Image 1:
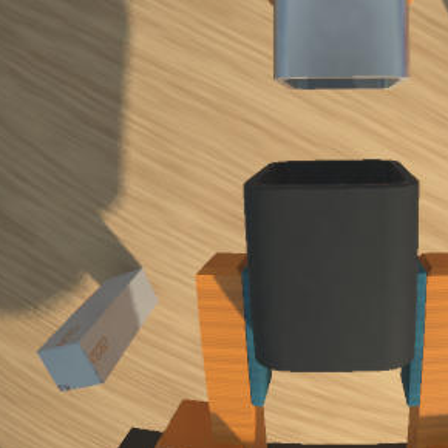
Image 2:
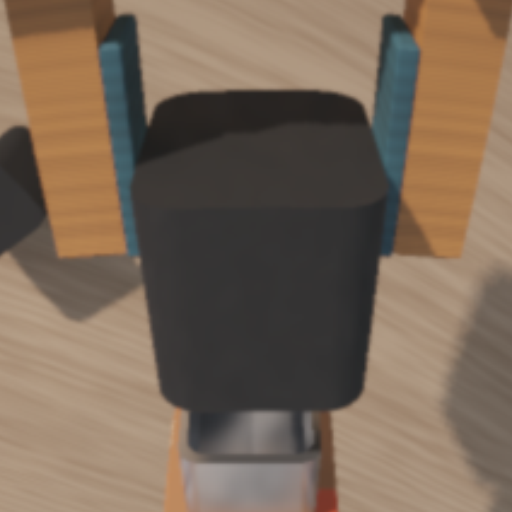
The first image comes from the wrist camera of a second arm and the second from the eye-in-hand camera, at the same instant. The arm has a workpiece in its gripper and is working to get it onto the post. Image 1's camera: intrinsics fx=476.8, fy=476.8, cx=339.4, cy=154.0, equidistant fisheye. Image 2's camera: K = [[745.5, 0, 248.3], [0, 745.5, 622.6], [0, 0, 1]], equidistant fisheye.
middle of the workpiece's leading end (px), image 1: [332, 170]
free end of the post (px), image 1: [342, 84]
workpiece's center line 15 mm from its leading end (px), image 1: [334, 260]
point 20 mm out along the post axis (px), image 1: [343, 207]
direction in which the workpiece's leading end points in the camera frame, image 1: [-0.02, -1.00, -0.10]
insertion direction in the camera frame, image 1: [-0.01, -1.00, -0.07]
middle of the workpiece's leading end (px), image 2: [261, 328]
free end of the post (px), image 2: [250, 392]
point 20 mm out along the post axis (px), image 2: [248, 280]
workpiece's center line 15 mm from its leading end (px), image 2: [260, 228]
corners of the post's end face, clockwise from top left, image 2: [188, 334], [313, 333], [322, 463], [176, 463]
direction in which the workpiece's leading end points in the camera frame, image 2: [0.02, 0.48, 0.88]
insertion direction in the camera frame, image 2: [0.01, 0.46, 0.89]
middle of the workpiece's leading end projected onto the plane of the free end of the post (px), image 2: [261, 402]
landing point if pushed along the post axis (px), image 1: [331, 83]

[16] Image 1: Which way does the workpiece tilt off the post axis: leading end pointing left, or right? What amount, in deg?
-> 0°

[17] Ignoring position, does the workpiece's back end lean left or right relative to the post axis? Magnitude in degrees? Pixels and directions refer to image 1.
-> 0°

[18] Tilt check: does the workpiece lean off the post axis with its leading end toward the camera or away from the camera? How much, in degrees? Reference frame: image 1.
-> 1° toward

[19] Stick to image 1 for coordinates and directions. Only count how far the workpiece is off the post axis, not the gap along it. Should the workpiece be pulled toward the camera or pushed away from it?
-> pushed

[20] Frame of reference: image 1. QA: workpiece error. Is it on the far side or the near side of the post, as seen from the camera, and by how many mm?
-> Near side, 1.9 mm
